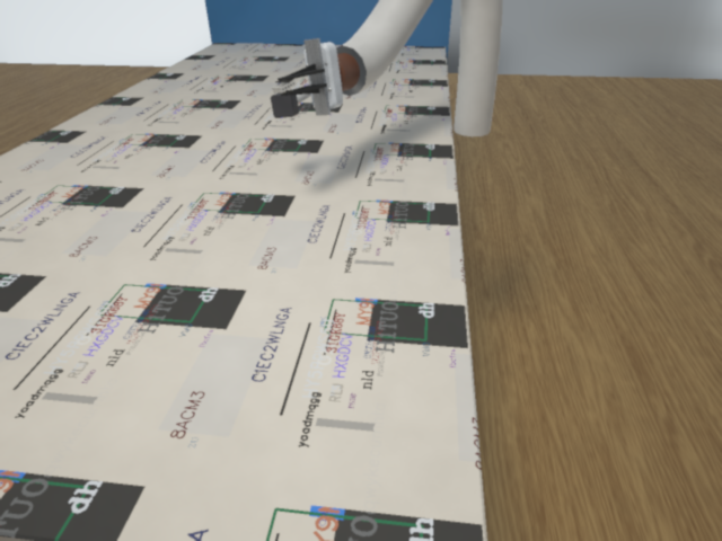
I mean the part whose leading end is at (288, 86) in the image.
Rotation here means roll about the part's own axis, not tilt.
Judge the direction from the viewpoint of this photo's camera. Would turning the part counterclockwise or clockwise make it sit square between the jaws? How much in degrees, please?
clockwise, 15.0°
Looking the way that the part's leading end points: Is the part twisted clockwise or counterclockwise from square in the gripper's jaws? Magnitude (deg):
clockwise, 15.0°
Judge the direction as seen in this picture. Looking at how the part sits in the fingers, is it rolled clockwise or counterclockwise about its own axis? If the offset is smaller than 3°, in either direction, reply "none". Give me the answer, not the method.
counterclockwise
